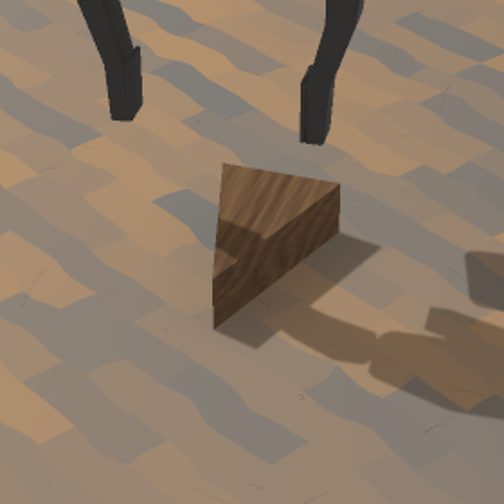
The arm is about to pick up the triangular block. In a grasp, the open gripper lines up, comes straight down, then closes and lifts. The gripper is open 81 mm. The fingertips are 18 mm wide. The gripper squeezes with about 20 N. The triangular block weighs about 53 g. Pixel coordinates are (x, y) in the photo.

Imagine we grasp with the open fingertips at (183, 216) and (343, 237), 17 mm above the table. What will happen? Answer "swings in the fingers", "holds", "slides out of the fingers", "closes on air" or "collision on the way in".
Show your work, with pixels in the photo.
Way in: clear.
The fingers overlap it by 12 mm from their tips.
Width at the pads: 46 mm
Once gripped, the pads press on it about 15° from head-on.
Weight: about 53 g
Center of mass: (259, 231), 1 mm horizontally from the middle of where it's gripped
The pads can hold that.
Answer: holds
